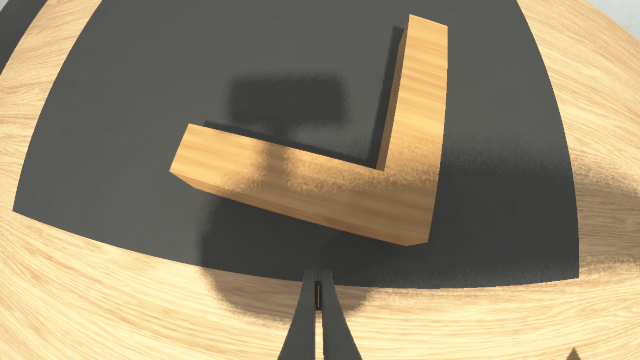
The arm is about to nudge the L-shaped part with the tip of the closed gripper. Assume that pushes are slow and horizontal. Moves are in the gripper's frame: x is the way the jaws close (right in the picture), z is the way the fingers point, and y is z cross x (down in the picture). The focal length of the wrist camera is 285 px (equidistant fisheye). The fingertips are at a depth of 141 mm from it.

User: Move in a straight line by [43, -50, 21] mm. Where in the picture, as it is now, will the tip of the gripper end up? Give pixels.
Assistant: [393, 179]

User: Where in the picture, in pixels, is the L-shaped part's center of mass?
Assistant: [360, 141]

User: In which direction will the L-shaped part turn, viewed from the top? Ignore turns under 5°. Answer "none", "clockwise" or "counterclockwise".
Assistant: counterclockwise
